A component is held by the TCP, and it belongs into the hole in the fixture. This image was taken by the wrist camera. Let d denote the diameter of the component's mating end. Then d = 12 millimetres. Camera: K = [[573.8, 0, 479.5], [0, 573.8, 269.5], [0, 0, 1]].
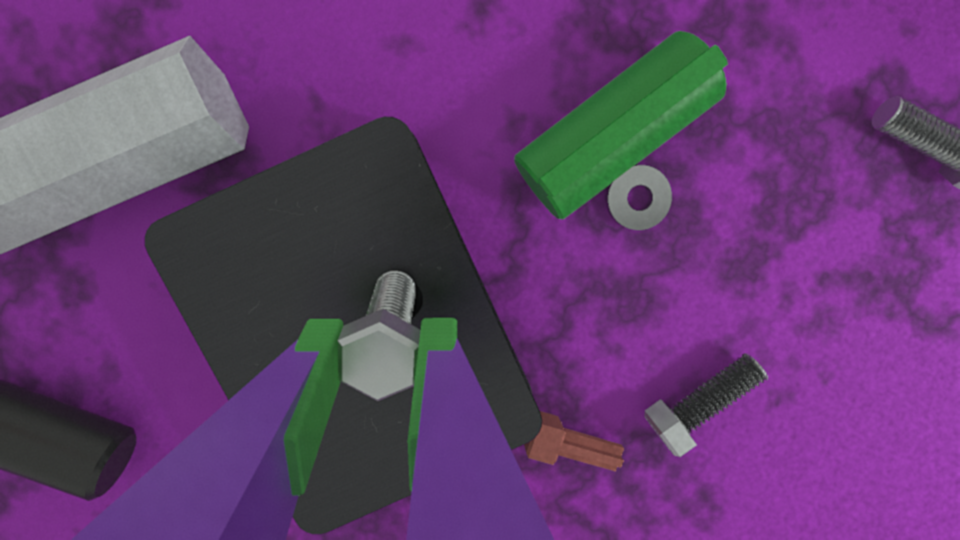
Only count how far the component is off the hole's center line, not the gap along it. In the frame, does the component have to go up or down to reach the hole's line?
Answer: It has to go down in the frame.

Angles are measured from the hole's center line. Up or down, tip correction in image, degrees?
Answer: Down 15°

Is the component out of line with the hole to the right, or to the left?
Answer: left

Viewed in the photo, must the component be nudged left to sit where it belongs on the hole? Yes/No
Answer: No
